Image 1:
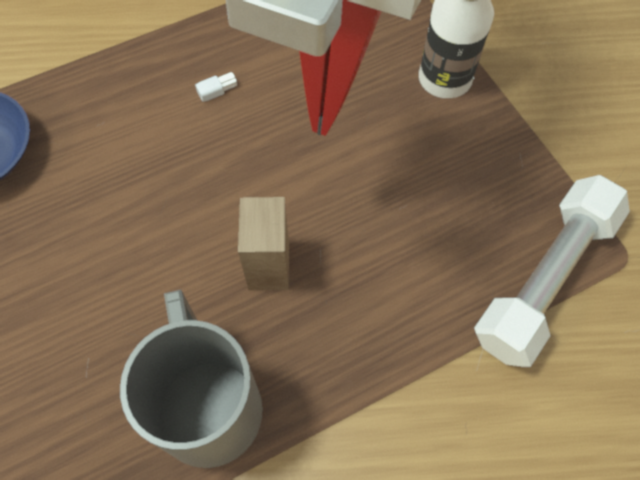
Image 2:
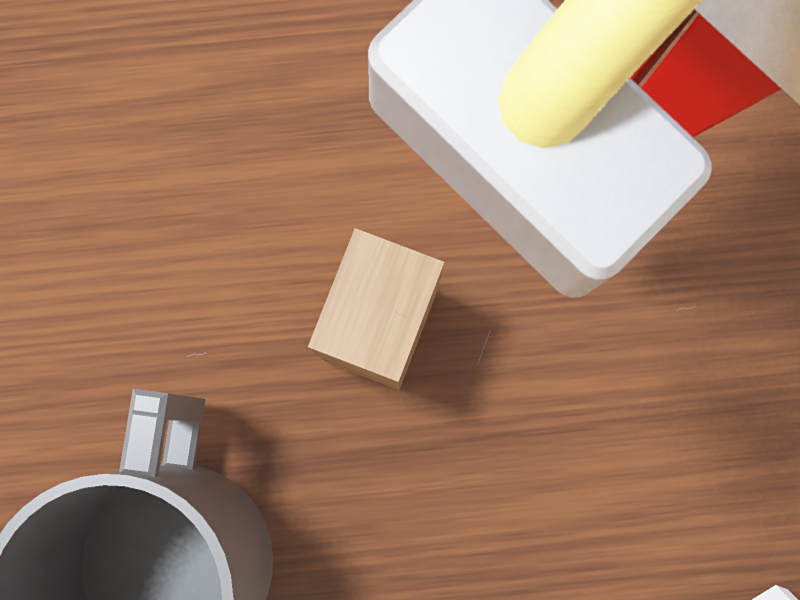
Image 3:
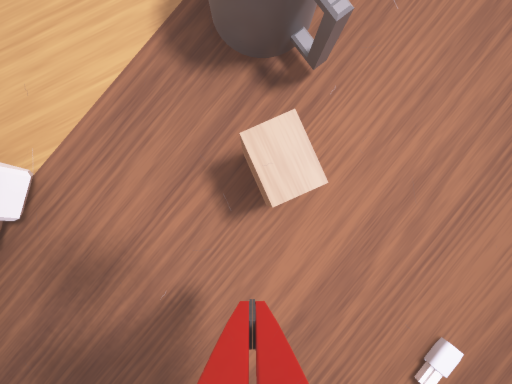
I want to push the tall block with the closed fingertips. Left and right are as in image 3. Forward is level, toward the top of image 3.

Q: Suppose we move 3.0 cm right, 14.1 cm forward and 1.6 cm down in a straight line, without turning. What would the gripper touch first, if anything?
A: Nothing
